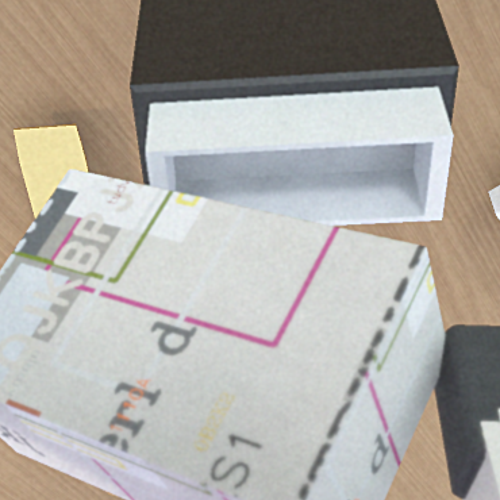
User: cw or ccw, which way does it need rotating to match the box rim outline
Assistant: cw

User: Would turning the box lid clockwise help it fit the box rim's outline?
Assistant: Yes.

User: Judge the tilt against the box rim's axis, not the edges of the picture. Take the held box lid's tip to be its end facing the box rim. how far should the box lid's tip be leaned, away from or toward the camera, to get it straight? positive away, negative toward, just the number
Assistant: +17.8°

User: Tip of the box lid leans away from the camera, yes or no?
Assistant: No

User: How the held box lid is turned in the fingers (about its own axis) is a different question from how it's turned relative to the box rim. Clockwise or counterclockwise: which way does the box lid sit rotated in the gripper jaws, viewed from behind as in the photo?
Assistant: Counterclockwise

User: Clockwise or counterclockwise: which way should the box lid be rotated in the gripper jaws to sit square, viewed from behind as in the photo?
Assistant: Clockwise

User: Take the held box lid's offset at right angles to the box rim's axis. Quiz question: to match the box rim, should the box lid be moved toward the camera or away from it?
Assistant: Away from it

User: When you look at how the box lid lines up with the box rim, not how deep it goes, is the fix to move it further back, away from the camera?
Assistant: Yes

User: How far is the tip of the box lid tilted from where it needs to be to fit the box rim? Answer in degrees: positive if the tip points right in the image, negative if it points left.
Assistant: +28.7°

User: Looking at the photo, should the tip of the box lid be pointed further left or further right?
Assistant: It should be pointed further left.

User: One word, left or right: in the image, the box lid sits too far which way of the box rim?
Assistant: left
